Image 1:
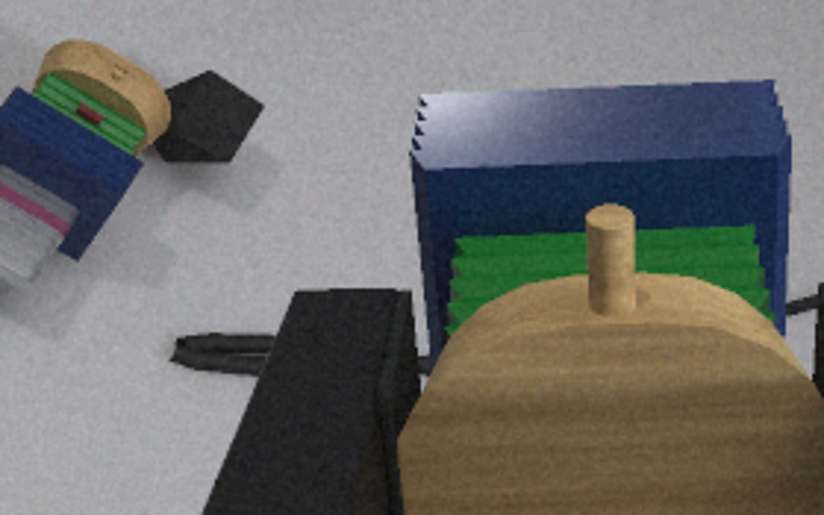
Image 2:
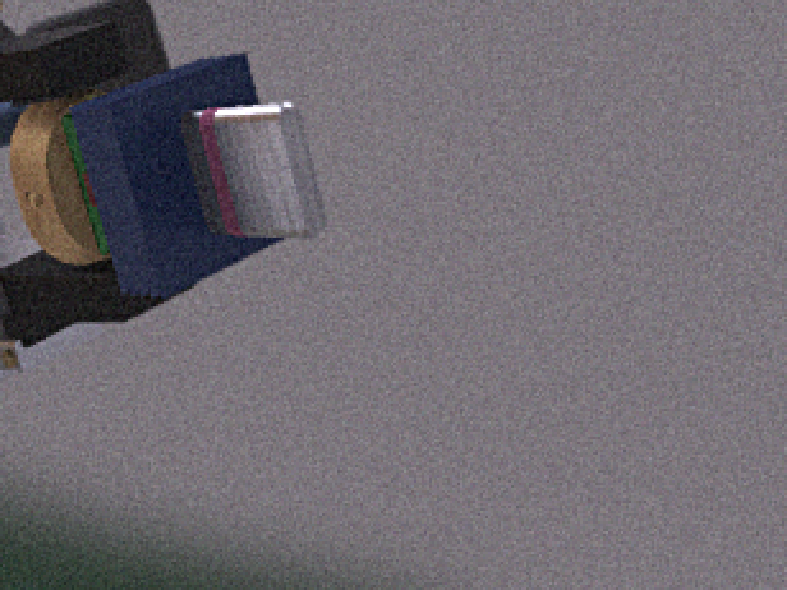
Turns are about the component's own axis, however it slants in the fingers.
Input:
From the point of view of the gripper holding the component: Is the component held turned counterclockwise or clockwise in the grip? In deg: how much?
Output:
counterclockwise, 0.5°
